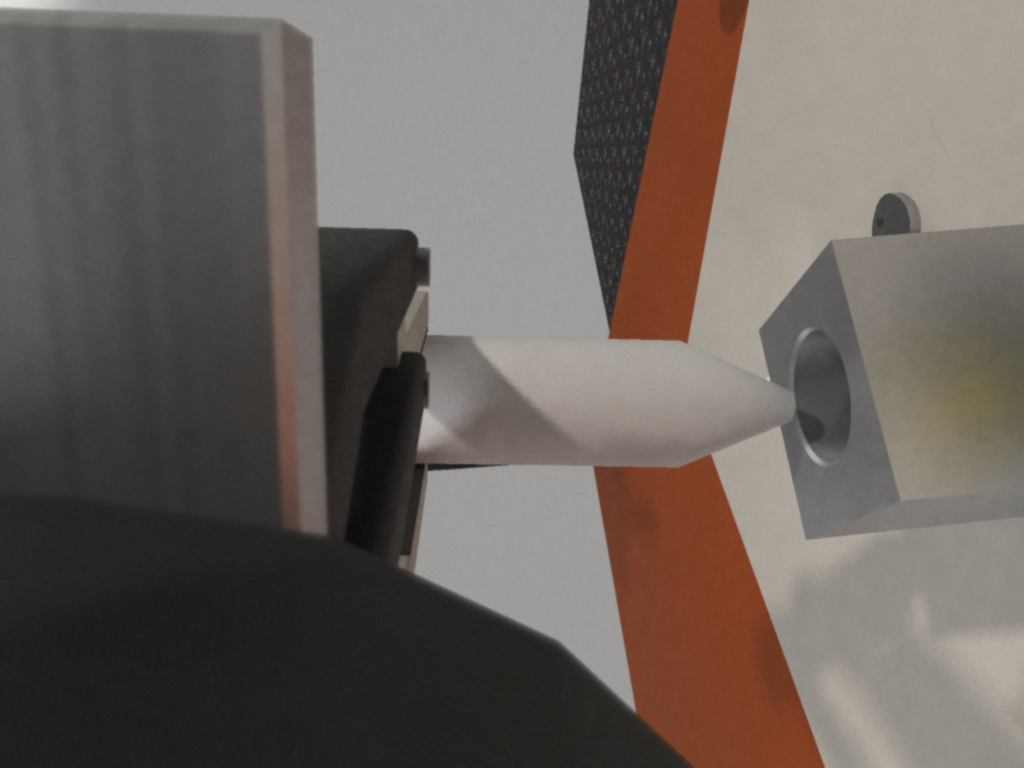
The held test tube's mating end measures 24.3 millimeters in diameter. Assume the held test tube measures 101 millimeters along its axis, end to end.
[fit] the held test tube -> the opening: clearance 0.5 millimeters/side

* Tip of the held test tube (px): (789, 406)
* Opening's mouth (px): (817, 396)
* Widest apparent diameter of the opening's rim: 133 px
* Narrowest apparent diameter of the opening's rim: 57 px
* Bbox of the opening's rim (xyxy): [790, 331, 848, 462]
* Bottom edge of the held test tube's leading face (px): (789, 421)
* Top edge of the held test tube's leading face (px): (788, 390)
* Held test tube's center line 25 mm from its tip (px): (661, 403)
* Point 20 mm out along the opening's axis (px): (715, 406)
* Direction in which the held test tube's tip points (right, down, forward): [1.00, 0.02, 0.05]
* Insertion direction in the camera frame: [0.99, -0.09, 0.07]
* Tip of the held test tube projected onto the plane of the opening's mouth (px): (813, 403)
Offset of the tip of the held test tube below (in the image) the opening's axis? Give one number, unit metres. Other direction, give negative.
+0.001
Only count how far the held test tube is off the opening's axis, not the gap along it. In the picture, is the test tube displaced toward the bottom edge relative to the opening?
Yes
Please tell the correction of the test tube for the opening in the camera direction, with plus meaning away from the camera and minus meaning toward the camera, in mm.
-2 mm
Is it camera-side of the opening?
No.
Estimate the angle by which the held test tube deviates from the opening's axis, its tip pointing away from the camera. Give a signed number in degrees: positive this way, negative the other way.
-0.7
